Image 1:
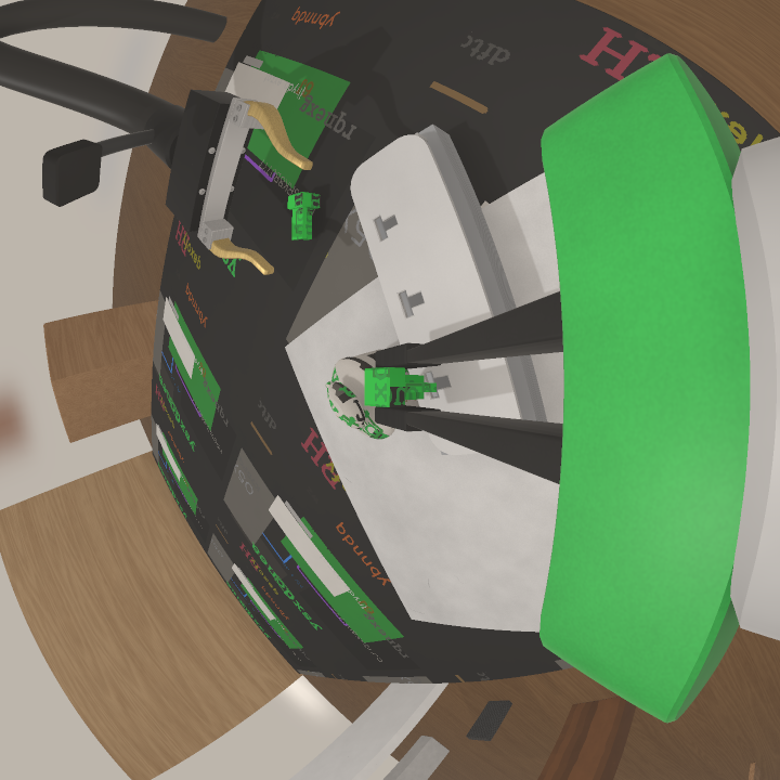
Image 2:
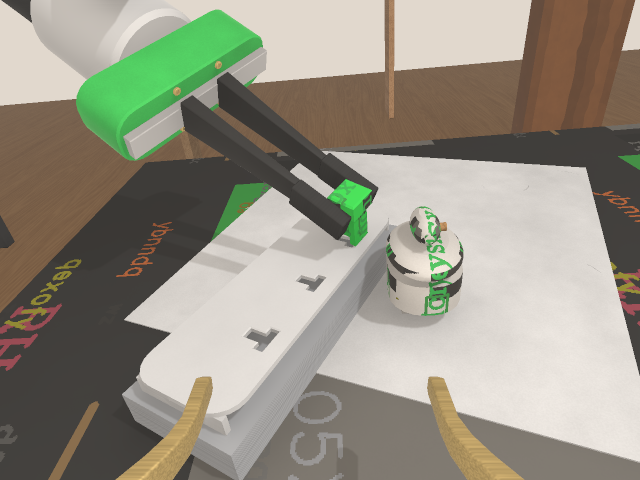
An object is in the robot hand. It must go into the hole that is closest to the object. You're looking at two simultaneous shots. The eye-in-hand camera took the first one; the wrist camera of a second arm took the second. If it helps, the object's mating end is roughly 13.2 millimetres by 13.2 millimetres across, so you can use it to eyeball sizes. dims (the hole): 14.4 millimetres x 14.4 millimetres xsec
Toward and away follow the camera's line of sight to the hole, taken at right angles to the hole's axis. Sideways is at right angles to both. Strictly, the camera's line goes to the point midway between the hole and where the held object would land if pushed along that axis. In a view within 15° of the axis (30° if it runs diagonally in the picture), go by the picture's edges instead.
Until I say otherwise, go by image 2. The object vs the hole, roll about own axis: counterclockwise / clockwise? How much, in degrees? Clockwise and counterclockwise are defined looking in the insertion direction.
Clockwise, 11 degrees
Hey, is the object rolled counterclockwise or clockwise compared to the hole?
Clockwise
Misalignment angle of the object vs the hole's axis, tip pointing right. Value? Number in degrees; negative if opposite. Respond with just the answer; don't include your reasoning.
2
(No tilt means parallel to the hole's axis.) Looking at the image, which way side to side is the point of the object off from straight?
Right
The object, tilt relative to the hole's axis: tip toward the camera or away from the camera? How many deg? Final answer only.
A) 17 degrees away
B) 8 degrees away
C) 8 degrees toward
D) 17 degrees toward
A
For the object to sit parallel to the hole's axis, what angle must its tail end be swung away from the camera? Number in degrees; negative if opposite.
17
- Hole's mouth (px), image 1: [437, 383]
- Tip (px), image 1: [427, 387]
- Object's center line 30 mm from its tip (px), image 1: [386, 387]
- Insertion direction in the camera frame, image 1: [0.59, -0.25, 0.77]
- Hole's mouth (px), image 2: [346, 238]
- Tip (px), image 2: [353, 235]
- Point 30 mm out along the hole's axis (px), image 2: [343, 196]
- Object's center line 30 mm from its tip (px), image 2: [350, 201]
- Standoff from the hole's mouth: 3.6 mm
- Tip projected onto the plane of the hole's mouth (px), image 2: [353, 240]
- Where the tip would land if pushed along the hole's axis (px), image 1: [430, 385]
